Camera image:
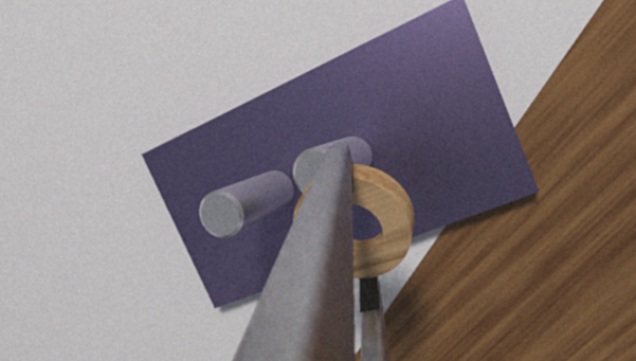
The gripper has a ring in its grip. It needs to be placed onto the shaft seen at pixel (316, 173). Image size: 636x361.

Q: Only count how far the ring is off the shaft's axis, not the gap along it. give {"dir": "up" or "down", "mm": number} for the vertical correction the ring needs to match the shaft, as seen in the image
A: {"dir": "up", "mm": 10.2}
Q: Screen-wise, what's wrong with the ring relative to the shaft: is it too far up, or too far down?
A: It's too far down on the screen.
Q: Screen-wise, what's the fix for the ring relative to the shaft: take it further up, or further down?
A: Take it further up on the screen.
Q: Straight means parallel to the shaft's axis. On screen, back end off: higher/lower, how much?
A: Lower, 18.7°
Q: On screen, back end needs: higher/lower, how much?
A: Higher, 18.7°
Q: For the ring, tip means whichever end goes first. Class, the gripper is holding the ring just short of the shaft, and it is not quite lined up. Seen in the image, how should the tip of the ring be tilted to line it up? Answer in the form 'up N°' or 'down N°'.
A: down 18.7°
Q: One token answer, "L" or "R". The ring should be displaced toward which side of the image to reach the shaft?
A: L
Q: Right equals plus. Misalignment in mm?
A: 13.5 mm
